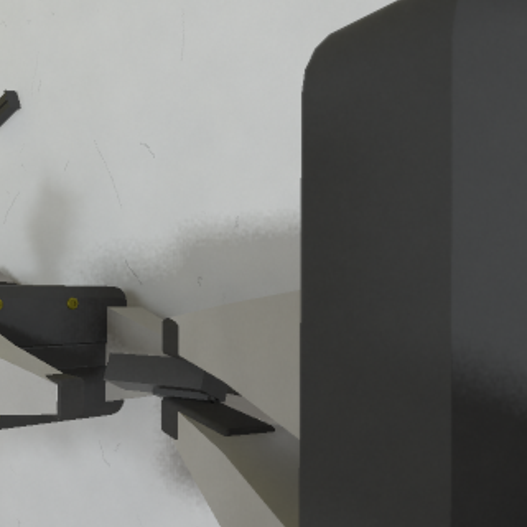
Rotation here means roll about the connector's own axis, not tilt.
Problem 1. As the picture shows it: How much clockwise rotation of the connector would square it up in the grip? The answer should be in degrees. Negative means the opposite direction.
-25
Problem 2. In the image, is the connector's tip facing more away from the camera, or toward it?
away
